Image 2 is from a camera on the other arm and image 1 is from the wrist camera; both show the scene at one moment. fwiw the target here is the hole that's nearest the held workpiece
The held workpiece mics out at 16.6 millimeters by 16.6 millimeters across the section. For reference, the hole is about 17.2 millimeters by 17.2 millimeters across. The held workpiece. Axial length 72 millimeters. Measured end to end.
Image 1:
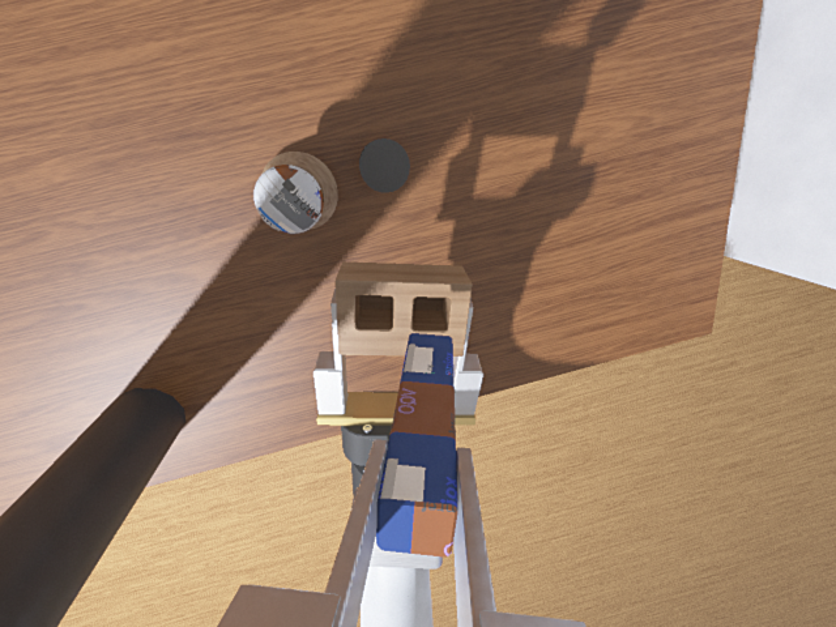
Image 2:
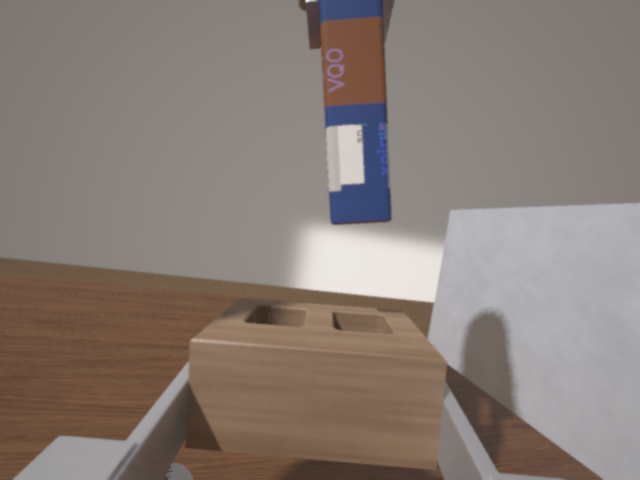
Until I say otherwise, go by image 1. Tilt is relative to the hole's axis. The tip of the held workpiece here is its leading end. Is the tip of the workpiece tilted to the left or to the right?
The tip is tilted to the right.
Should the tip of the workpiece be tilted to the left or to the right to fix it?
The tip should be tilted to the left.
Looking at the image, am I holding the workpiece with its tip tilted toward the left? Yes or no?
No
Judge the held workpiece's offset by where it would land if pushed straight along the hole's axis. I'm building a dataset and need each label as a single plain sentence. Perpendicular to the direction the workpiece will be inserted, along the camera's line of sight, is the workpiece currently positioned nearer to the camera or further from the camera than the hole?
It is positioned further from the camera.
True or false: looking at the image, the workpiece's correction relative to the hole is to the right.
True
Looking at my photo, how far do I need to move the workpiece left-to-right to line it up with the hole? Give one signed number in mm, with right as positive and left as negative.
+3.7 mm
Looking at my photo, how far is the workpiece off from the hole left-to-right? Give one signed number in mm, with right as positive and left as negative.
-3.7 mm
